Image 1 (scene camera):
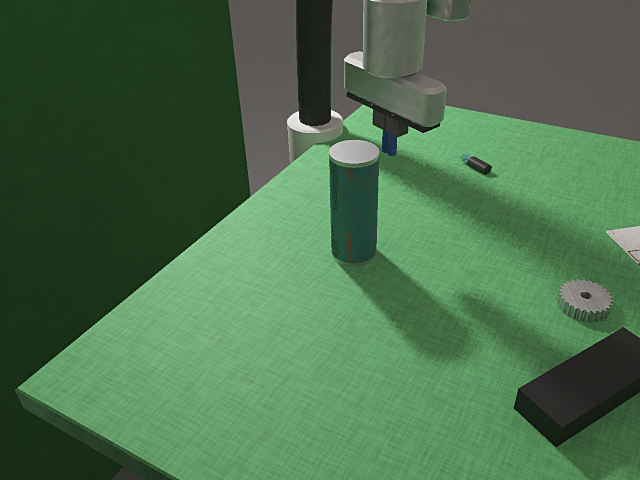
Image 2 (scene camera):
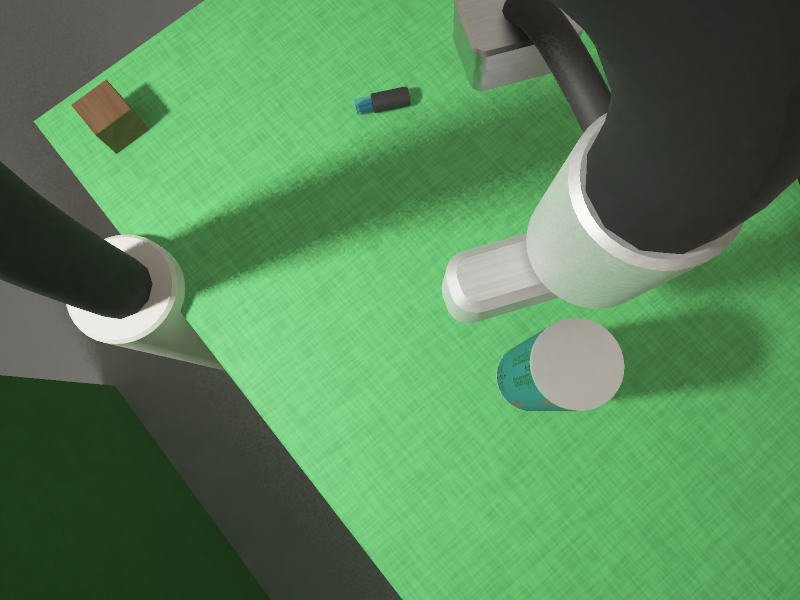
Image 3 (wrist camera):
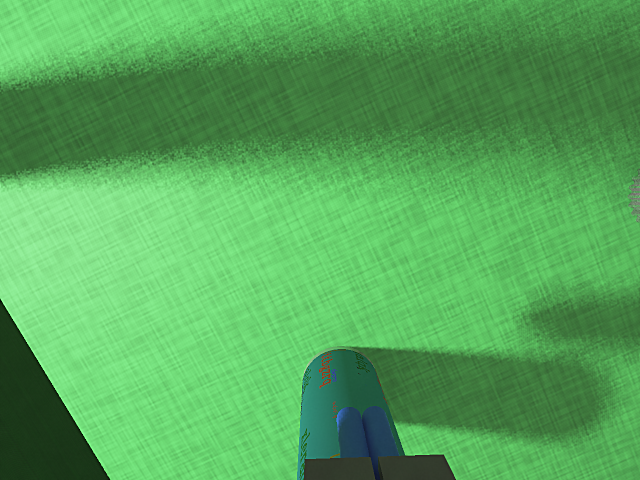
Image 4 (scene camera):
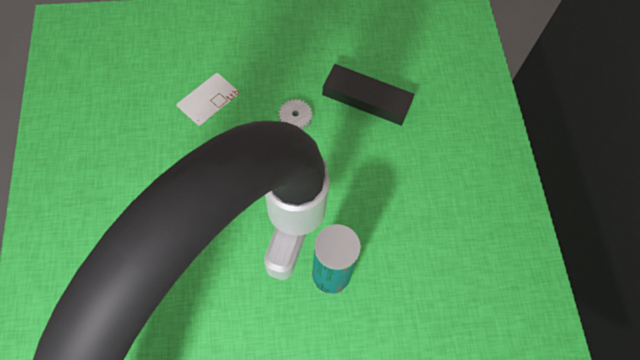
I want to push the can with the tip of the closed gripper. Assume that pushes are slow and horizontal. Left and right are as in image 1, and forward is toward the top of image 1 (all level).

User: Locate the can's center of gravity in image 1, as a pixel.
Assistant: [353, 204]
